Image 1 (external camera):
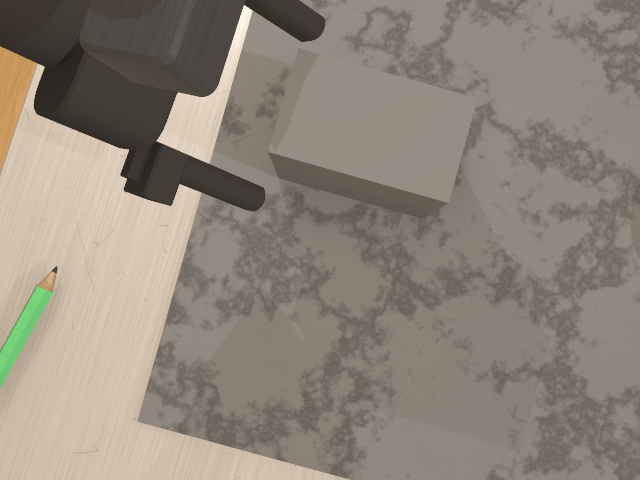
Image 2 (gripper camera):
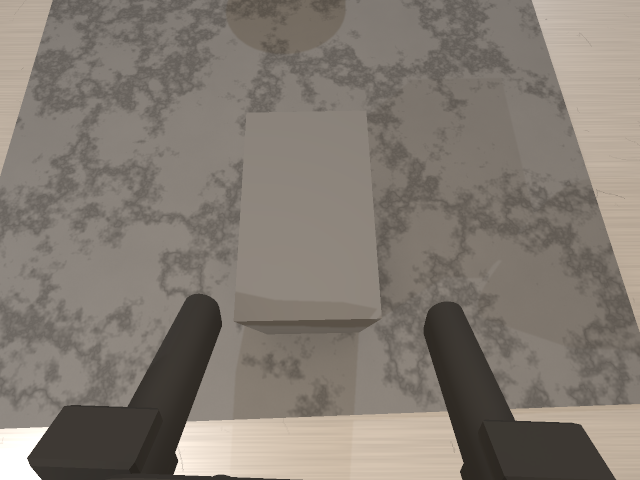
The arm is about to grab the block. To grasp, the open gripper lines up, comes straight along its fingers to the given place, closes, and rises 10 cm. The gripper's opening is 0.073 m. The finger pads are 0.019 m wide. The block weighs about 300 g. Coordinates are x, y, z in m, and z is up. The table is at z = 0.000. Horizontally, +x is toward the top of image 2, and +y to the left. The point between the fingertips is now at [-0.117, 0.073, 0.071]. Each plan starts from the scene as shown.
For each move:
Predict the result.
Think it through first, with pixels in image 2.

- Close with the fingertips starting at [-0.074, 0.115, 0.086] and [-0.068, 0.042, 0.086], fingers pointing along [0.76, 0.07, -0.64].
Open fingertips: [206, 190] and [406, 174]
Their height above the table: 0.086 m
Way in: clear.
Between the pads: nothing. They close 0.002 m to the side of it.
Answer: The fingers miss it, and close on air.

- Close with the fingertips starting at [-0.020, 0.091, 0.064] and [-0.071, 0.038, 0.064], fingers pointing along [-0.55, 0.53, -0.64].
Open fingertips: [284, 107] and [405, 205]
Their height above the table: 0.064 m
Way in: clear.
The fingers overlap it by 0.021 m from their tips.
They meet a corner or a slope.
That's too steep for friction to hold.
Answer: It slips out as the fingers close.

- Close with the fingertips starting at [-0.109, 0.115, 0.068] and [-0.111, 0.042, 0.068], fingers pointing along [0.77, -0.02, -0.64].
Open fingertips: [213, 294] and [407, 300]
Their height above the table: 0.068 m
Way in: clear.
The fingers overlap it by 0.013 m from their tips.
Width at the pads: 0.051 m
Once gripped, the pads press on it head-on.
Weight: about 300 g
Center of mass: [310, 237]
The pads can hold that.
Answer: It's held firmly, and lifts cleanly.

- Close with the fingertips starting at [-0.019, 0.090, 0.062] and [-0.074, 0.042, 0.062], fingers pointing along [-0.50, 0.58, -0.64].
Open fingertips: [287, 109] and [395, 216]
Their height above the table: 0.062 m
Way in: clear.
The fingers overlap it by 0.023 m from their tips.
They meet a corner or a slope.
That's too steep for friction to hold.
Answer: It slips out as the fingers close.

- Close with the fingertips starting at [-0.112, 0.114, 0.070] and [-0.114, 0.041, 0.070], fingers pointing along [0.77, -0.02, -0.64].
Open fingertips: [211, 301] and [410, 307]
Their height above the table: 0.070 m
Way in: clear.
The fingers overlap it by 0.009 m from their tips.
Width at the pads: 0.051 m
Once gripped, the pads press on it head-on.
Weight: about 300 g
Center of mass: [310, 237]
The pads can hold that.
Answer: It's held firmly, and lifts cleanly.

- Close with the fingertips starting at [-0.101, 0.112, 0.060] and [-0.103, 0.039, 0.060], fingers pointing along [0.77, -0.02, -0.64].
Open fingertips: [228, 278] and [408, 284]
Their height above the table: 0.060 m
Way in: clear.
The fingers overlap it by 0.025 m from their tips.
Width at the pads: 0.051 m
Once gripped, the pads press on it head-on.
Weight: about 300 g
Center of mass: [310, 237]
The pads can hold that.
Answer: It's held firmly, and lifts cleanly.
